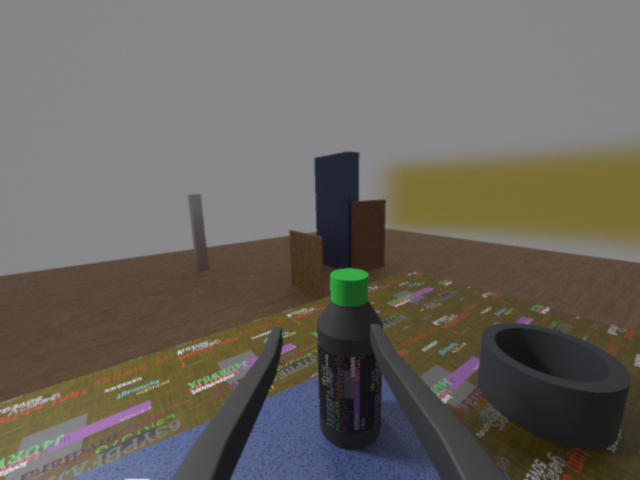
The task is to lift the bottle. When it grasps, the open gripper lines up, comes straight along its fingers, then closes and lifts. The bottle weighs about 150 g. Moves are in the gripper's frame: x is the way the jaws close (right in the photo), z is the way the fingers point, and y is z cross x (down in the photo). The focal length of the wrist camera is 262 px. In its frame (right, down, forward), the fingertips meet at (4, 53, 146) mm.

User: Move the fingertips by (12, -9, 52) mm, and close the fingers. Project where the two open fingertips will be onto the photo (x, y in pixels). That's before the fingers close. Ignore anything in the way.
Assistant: (307, 285) and (372, 284)

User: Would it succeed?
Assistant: Yes.

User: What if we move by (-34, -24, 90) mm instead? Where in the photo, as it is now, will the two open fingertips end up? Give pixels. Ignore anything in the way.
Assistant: (256, 255) and (311, 254)

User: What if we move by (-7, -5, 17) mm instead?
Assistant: (274, 313) and (354, 311)
